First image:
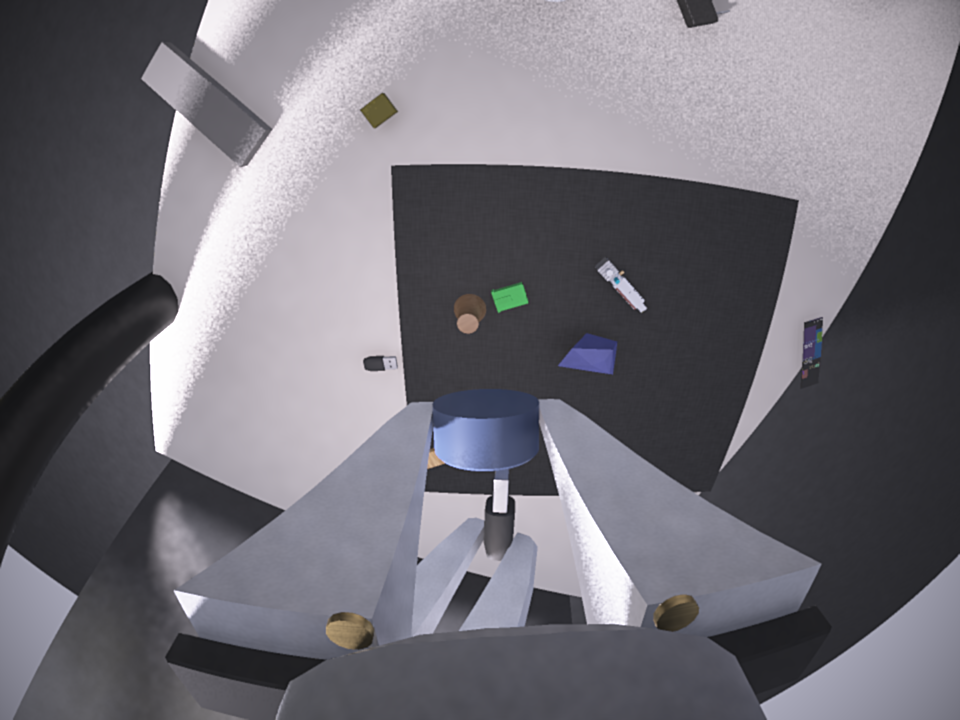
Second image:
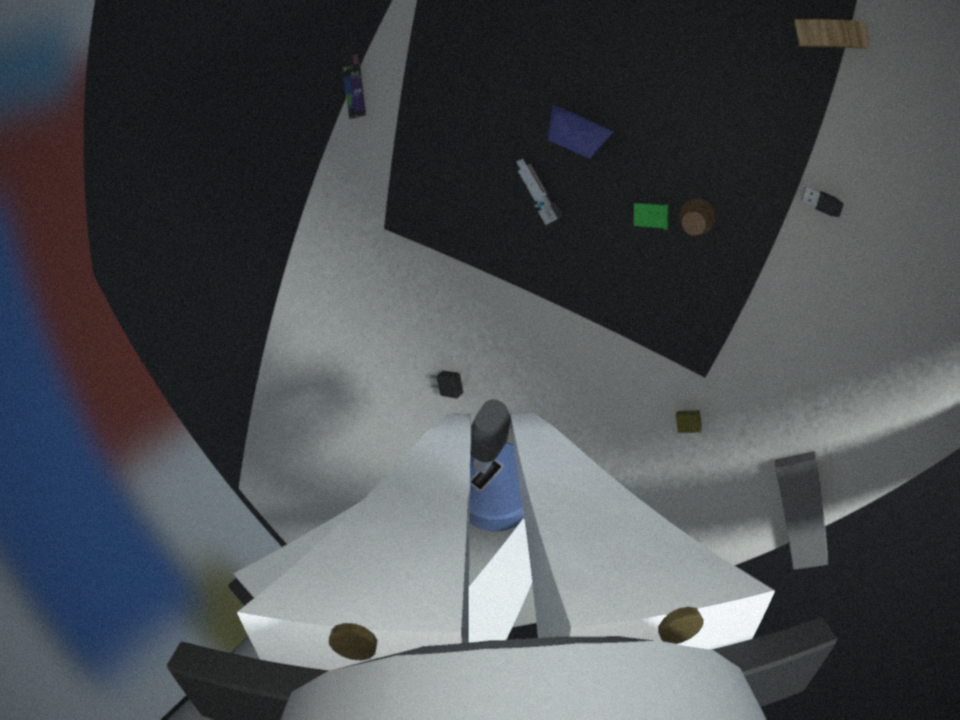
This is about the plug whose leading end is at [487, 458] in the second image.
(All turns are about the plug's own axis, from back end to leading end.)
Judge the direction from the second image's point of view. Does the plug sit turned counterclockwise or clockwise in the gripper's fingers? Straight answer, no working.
clockwise
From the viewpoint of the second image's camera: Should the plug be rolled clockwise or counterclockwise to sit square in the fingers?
counterclockwise
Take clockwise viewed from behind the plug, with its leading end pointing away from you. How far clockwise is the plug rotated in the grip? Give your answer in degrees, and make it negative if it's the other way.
31
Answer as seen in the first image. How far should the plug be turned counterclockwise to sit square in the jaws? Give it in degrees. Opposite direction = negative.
-31
